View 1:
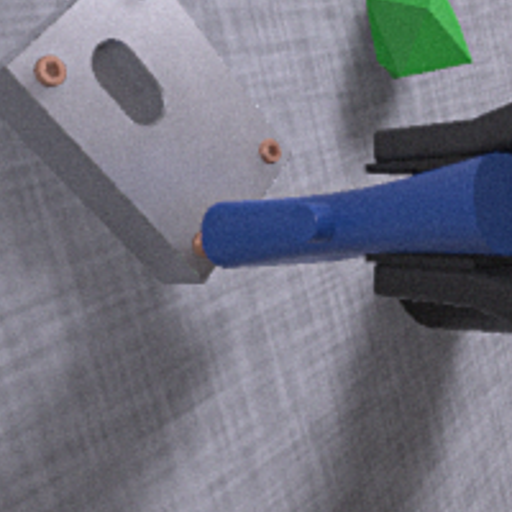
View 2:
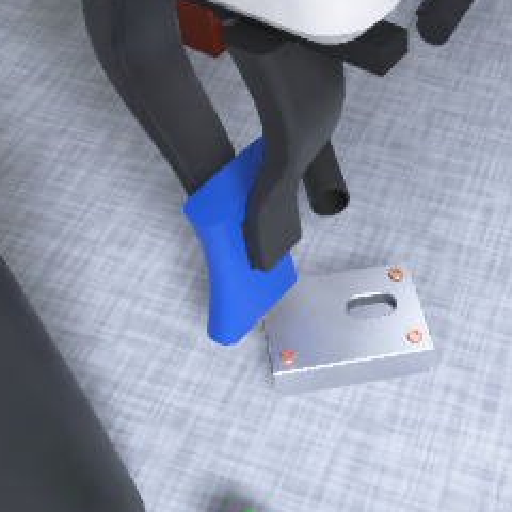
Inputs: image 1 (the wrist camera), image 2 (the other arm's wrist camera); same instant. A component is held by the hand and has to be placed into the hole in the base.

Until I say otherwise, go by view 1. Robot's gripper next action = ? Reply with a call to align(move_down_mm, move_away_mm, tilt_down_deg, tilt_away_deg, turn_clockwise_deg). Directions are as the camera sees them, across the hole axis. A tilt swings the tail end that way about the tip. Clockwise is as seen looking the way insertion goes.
align(-33.9, -20.5, 1, 1, 44)
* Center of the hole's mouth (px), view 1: [130, 83]
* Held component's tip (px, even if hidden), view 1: [262, 235]
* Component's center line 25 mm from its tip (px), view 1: [356, 225]
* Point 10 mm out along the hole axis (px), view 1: [160, 70]
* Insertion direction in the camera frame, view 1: [-0.64, 0.08, 0.76]
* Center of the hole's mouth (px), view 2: [371, 305]
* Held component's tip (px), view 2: [254, 312]
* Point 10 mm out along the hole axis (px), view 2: [372, 287]
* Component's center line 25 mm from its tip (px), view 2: [249, 263]
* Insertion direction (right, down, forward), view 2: [-0.05, 0.52, 0.86]
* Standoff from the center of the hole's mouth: 4 mm
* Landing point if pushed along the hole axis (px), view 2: [255, 319]
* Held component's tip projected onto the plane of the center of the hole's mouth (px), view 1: [250, 236]

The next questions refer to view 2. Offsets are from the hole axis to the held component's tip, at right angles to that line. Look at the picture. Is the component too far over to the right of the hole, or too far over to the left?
left

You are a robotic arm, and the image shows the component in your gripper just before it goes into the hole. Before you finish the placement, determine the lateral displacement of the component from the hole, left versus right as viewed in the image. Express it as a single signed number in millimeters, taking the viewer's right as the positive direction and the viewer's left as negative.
-39 mm
